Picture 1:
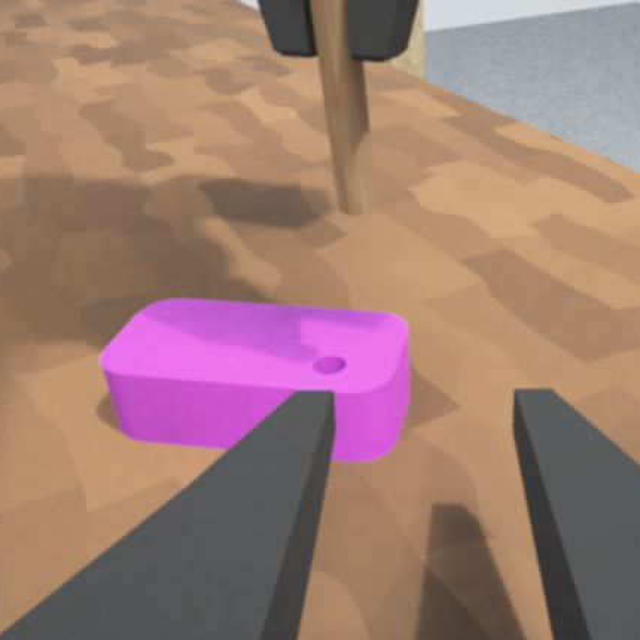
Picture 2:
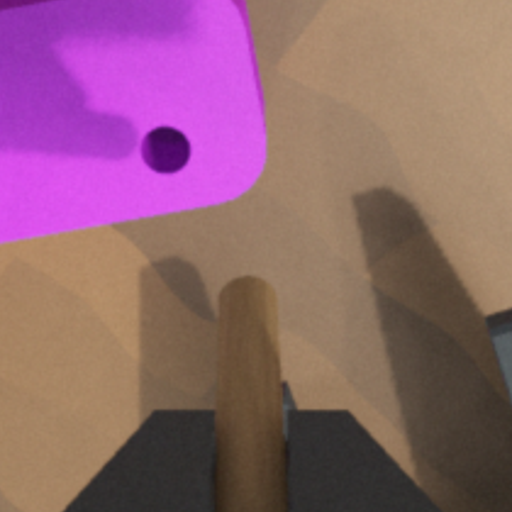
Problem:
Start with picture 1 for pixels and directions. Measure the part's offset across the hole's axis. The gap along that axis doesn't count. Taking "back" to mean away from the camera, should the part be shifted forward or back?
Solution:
back
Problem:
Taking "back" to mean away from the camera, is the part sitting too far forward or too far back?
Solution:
too far forward
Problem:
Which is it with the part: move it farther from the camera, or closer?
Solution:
Move it farther from the camera, 9.0 mm.
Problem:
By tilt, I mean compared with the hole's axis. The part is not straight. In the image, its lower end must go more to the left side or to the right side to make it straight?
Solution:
left
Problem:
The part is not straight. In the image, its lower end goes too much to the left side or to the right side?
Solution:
right
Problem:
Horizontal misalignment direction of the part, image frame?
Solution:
right
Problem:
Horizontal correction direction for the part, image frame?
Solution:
left
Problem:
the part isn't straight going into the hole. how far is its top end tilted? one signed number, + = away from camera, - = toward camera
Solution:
-6°
